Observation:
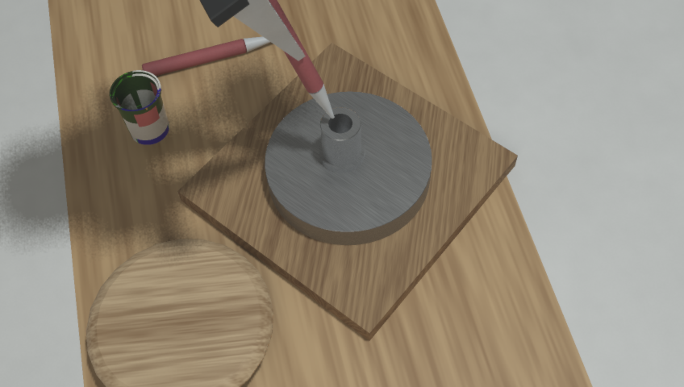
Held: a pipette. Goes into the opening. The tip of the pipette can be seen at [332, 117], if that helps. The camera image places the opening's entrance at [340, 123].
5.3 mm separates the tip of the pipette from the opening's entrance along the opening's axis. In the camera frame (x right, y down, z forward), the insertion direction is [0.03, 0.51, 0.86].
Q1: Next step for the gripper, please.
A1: Swing the pipette's tail end 19° right and 7° toward the camera, pivoting on its lower end. Shift the pipette 4 mm right. Then guide it straight in.
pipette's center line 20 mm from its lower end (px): [318, 93]
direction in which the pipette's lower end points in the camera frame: [0.35, 0.56, 0.75]
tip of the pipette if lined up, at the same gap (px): [340, 117]
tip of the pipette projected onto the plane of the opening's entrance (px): [333, 122]
